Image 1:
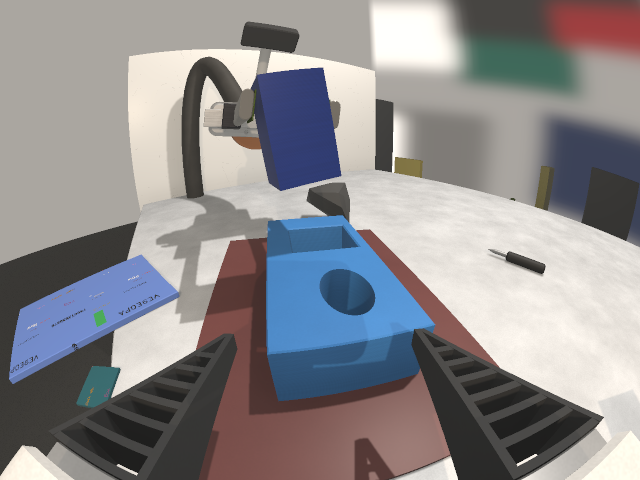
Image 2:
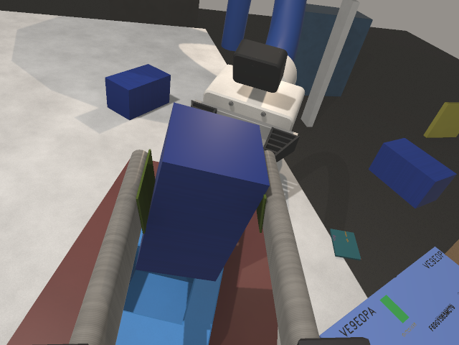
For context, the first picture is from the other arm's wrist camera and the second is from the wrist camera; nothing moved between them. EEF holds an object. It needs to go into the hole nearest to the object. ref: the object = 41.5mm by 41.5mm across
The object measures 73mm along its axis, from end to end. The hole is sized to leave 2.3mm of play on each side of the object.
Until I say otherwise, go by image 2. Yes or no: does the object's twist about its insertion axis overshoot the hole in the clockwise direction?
No
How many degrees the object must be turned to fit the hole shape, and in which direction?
11° clockwise
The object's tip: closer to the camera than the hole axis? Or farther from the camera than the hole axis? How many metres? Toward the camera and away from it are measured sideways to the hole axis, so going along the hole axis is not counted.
0.0033 m closer
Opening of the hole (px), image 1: [320, 236]
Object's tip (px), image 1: [302, 179]
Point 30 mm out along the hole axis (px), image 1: [320, 198]
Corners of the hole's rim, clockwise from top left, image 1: [288, 228], [342, 224], [359, 246], [293, 252]
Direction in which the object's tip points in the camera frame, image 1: [0.17, 0.90, 0.41]
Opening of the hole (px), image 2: [156, 280]
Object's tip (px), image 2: [179, 242]
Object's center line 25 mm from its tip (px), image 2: [190, 213]
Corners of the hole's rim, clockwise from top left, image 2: [135, 244], [199, 259], [181, 323], [105, 305]
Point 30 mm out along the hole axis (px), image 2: [157, 252]
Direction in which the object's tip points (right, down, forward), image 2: [-0.31, 0.71, 0.63]
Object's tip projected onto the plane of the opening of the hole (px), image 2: [175, 285]
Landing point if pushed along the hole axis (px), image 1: [304, 237]
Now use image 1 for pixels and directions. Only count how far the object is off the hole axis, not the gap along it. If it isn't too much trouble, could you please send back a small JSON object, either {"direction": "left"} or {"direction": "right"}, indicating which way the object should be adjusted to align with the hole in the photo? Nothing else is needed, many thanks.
{"direction": "right"}
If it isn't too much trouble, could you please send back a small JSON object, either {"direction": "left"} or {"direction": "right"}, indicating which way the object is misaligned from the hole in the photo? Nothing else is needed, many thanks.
{"direction": "left"}
